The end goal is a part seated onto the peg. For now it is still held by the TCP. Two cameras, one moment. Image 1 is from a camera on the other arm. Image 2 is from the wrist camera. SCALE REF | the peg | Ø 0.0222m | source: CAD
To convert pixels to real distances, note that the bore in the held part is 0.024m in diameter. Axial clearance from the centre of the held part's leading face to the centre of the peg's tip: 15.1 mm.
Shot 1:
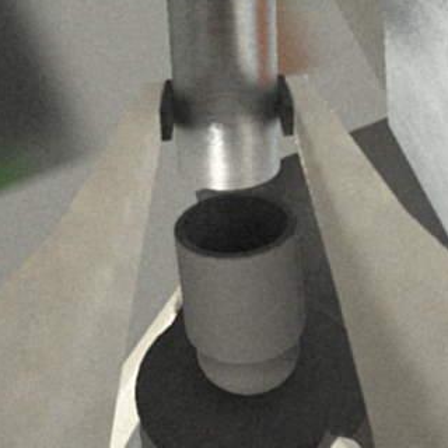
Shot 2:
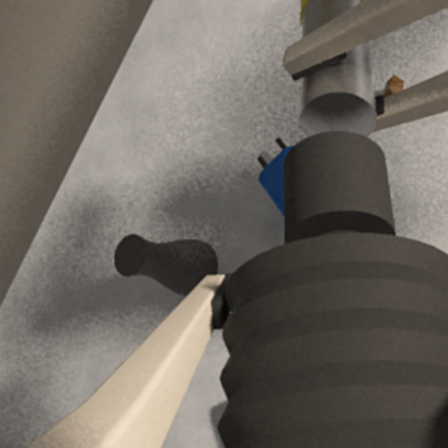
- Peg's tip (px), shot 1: (228, 164)
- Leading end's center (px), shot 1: (234, 222)
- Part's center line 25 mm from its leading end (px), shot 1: (244, 318)
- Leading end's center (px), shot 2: (334, 165)
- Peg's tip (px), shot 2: (338, 121)
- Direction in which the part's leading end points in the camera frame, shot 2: [-0.06, -0.85, 0.53]
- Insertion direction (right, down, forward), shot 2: [-0.02, -0.83, 0.56]
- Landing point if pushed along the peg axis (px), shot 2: (333, 125)
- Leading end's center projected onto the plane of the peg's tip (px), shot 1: (232, 160)
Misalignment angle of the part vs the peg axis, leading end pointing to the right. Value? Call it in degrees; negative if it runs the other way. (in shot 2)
-2
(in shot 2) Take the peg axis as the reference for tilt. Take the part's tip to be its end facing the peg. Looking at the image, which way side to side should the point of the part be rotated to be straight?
Right
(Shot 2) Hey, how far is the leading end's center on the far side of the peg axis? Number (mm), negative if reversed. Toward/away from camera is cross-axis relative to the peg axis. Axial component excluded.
2
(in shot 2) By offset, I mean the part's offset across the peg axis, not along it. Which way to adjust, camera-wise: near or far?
Near.
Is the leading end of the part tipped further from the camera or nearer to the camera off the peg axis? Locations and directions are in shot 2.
Nearer
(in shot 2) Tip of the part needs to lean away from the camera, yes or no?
Yes
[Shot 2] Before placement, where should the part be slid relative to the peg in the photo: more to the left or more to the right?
It should be slid more to the right.
